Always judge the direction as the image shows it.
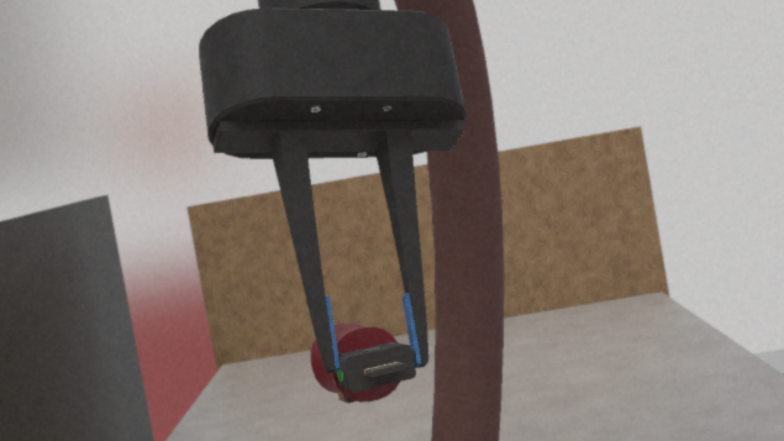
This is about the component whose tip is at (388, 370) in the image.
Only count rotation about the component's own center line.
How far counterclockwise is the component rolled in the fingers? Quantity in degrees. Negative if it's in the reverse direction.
+9
